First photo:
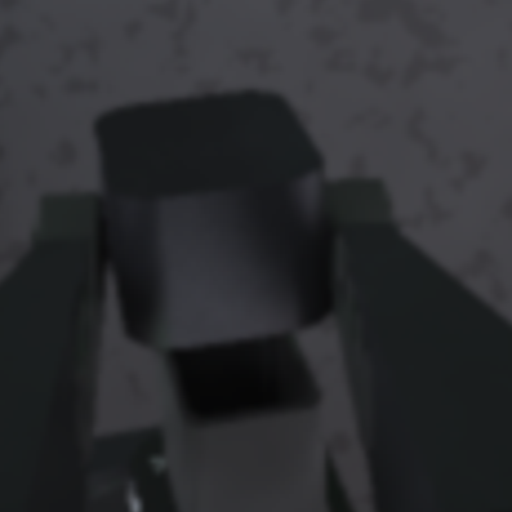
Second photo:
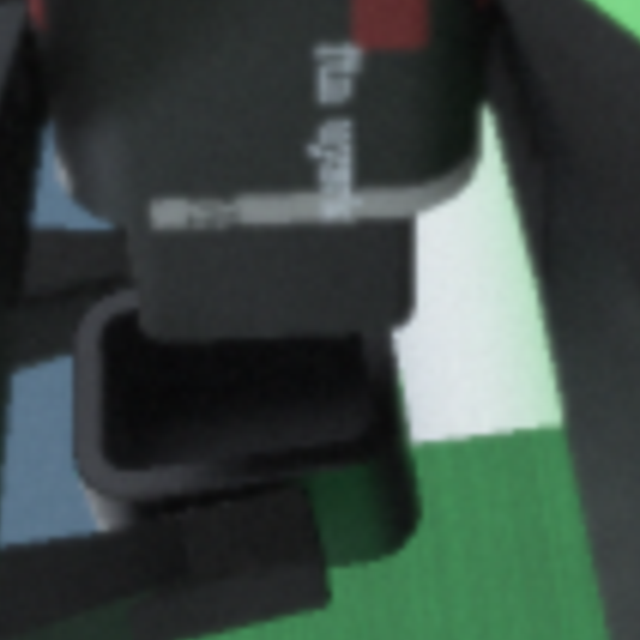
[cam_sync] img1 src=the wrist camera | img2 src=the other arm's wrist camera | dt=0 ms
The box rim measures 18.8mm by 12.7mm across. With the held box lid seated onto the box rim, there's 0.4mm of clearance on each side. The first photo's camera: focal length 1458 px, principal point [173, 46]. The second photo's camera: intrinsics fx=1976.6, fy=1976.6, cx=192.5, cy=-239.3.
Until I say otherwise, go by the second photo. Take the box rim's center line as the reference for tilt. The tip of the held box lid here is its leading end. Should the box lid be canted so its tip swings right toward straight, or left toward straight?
Right
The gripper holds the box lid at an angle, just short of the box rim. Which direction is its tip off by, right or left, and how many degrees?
Left, 7 degrees
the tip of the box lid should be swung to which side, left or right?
right
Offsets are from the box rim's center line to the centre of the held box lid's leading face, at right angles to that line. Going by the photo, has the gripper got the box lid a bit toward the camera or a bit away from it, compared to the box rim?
A bit toward the camera, 1.7 mm.
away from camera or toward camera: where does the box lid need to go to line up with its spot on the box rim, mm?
away from camera, 1.7 mm
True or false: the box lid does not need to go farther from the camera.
False
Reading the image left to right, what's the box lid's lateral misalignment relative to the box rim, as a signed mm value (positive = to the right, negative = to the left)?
-3.6 mm
